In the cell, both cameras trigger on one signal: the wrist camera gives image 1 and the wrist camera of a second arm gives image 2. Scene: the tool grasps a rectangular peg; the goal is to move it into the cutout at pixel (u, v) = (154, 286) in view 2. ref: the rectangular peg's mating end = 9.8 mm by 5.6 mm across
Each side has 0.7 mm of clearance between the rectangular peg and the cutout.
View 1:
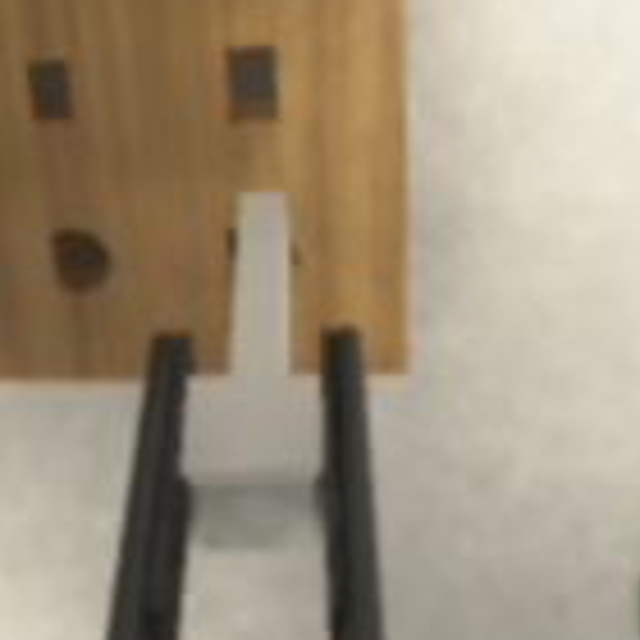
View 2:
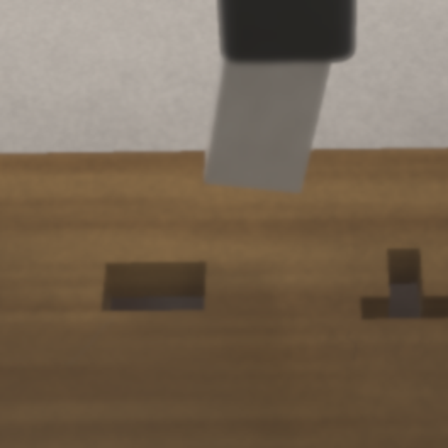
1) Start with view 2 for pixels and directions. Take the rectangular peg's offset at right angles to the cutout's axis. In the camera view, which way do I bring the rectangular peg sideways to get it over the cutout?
To the left
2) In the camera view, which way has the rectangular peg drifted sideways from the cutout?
To the right
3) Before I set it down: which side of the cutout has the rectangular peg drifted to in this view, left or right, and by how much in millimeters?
Right, 11.5 millimeters
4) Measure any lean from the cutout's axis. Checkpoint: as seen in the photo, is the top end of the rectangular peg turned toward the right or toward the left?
right
